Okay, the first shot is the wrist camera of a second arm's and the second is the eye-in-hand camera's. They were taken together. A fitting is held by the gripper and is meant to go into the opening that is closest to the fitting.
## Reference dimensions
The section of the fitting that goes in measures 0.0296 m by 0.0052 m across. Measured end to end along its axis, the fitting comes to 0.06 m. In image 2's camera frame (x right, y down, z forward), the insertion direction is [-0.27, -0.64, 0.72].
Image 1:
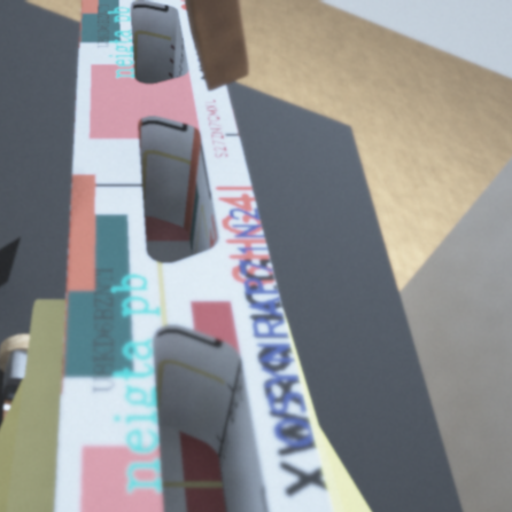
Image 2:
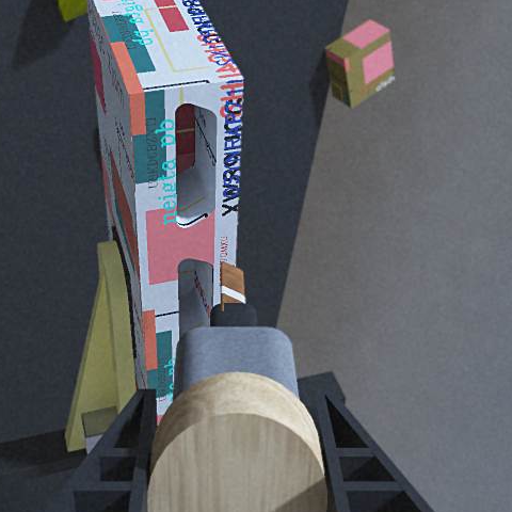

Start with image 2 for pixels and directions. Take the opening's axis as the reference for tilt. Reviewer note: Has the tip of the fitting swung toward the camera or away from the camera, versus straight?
The tip has swung 18° away from the camera.
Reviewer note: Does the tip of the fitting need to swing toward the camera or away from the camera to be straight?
The tip needs to swing 18° toward the camera.
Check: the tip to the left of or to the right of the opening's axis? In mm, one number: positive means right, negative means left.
7.3
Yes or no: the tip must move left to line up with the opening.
yes
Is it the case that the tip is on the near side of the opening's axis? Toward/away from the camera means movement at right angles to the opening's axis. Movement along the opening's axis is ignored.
yes
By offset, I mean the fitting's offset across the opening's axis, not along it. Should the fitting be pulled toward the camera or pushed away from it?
pushed
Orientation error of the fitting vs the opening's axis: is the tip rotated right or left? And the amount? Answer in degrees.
right, 11 degrees
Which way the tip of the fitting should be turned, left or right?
It should be turned to the left.
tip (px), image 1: (218, 58)
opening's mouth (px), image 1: (175, 180)
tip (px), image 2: (231, 313)
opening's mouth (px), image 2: (196, 305)
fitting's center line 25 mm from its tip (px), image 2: (233, 379)
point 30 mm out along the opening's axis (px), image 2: (229, 399)
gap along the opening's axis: 12.6 mm
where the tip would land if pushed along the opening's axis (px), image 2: (216, 276)
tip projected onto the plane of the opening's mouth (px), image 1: (207, 144)
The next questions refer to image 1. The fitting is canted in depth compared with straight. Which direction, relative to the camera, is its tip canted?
Toward the camera
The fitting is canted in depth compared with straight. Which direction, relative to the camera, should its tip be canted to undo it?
Away from the camera
